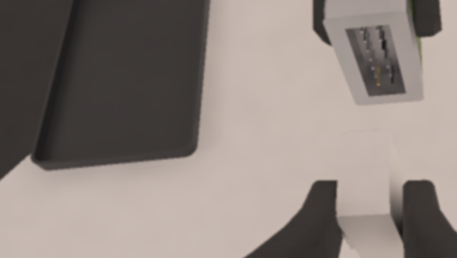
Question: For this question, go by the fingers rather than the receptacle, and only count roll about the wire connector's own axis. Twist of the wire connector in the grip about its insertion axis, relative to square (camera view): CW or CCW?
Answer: CCW
